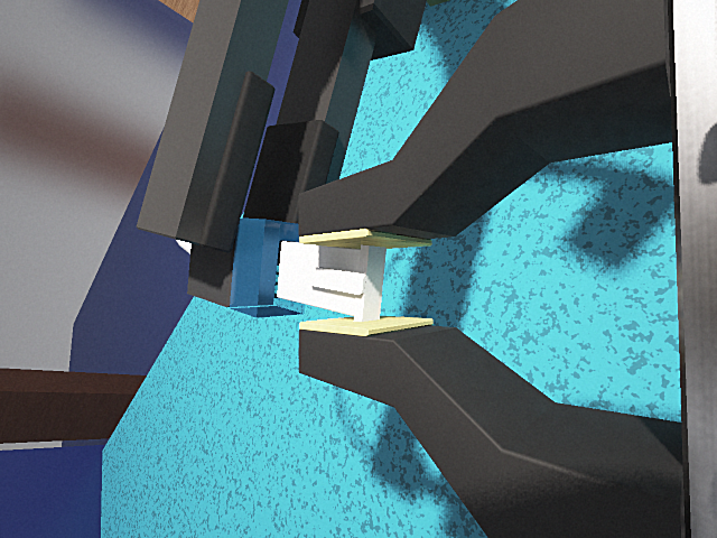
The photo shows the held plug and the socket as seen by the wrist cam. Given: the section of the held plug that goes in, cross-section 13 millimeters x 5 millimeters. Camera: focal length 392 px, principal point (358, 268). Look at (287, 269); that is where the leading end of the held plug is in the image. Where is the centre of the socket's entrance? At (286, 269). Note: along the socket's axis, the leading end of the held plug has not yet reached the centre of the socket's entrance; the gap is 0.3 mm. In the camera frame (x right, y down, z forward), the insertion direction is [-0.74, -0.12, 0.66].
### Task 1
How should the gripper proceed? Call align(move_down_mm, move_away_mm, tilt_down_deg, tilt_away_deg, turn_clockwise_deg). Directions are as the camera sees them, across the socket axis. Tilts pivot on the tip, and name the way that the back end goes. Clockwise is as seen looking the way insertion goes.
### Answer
align(0.0, 0.0, 1, -1, 0)

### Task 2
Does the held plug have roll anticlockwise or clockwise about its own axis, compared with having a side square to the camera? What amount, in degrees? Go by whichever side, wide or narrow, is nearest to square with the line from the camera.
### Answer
anticlockwise, 6°
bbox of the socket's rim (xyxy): [273, 240, 297, 298]
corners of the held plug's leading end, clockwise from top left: (280, 241), (297, 242), (292, 296), (276, 297)
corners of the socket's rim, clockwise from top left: (279, 240), (297, 242), (292, 297), (273, 298)
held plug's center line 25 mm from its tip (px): (370, 283)
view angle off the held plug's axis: 40°
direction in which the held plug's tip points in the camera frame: [-0.76, -0.11, 0.64]
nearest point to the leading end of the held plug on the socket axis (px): (286, 269)
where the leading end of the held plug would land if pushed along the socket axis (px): (286, 269)
